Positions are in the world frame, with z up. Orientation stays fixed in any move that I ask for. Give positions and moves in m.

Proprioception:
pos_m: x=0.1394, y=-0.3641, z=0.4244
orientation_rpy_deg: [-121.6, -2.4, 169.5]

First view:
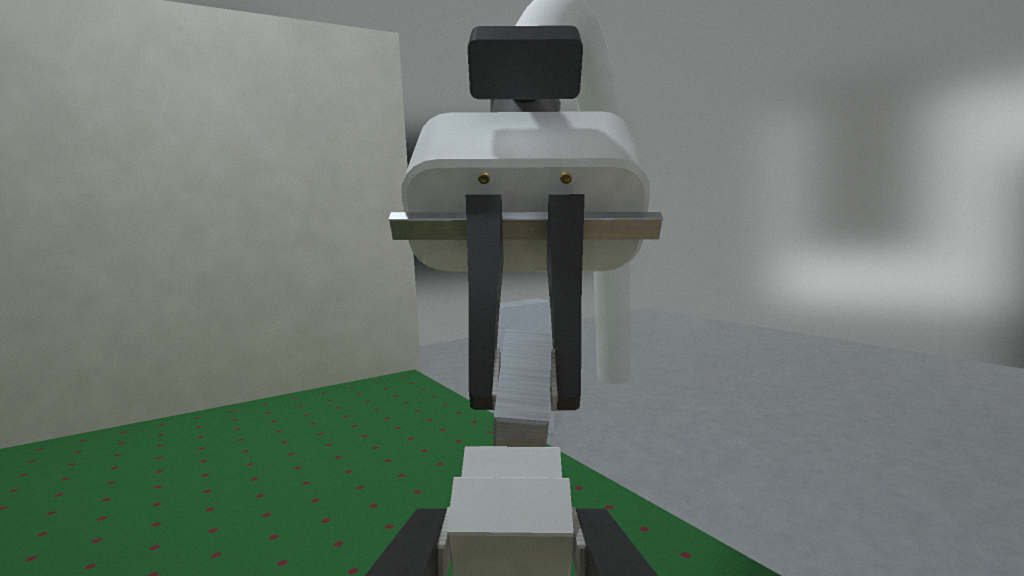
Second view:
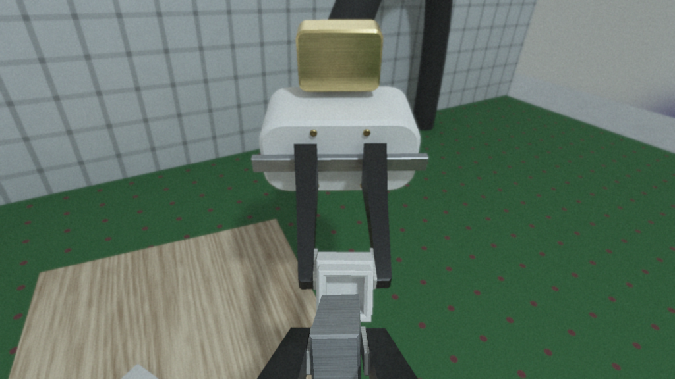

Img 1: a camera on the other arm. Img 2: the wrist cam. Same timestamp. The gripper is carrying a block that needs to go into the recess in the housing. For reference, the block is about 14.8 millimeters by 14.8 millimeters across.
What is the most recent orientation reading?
[-121.6, -2.4, 169.5]

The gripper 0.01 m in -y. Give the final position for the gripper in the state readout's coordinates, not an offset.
x=0.1394, y=-0.3741, z=0.4244
